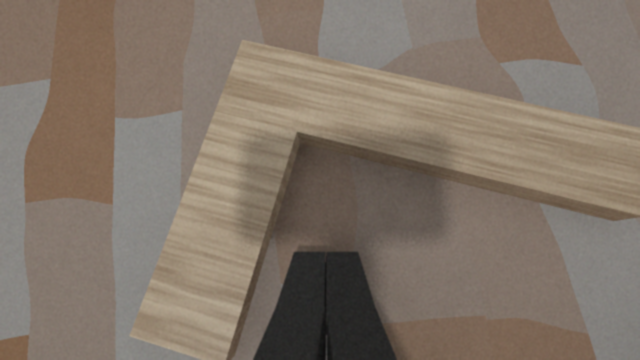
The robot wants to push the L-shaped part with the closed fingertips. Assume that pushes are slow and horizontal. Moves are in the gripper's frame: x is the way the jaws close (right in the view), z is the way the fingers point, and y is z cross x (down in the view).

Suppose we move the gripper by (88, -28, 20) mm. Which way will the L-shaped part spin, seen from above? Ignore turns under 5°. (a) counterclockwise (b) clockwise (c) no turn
a

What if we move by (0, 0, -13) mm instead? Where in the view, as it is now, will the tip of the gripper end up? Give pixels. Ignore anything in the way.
(326, 305)
